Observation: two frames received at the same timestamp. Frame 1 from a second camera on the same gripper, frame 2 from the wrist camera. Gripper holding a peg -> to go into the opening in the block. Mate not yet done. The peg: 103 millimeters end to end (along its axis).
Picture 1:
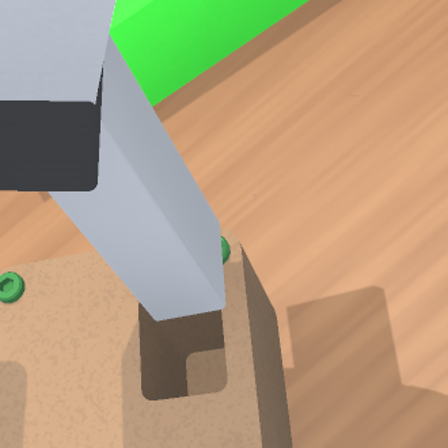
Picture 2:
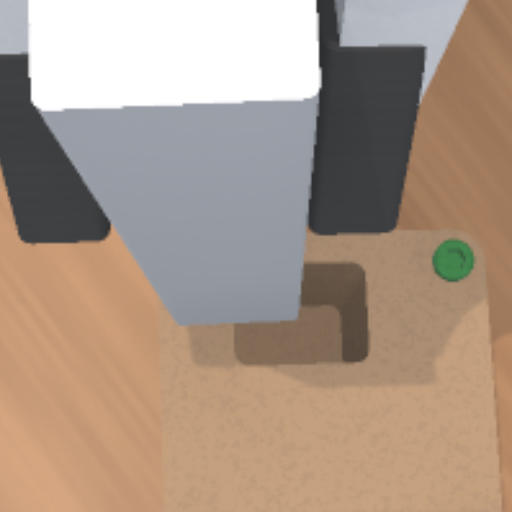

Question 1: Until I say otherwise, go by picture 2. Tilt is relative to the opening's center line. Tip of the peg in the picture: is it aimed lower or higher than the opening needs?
higher
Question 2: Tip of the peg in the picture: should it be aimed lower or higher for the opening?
lower
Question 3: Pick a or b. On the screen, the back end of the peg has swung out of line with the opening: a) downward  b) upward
a
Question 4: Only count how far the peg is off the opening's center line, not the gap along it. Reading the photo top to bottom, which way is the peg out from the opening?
Toward the top
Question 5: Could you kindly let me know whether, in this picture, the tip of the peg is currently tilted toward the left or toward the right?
The tip is tilted toward the right.
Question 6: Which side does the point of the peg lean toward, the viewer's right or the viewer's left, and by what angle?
The viewer's right, 4°
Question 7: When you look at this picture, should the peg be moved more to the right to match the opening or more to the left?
right
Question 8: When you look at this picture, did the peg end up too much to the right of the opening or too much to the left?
left
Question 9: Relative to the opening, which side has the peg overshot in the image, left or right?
Left
